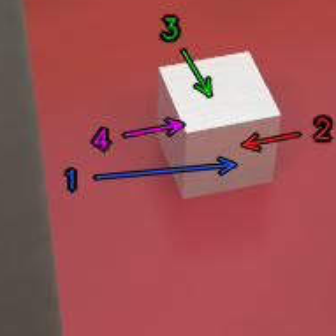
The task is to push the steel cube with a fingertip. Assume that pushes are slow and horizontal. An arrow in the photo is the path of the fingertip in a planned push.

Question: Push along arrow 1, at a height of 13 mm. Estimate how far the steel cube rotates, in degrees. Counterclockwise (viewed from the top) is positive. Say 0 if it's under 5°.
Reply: 49
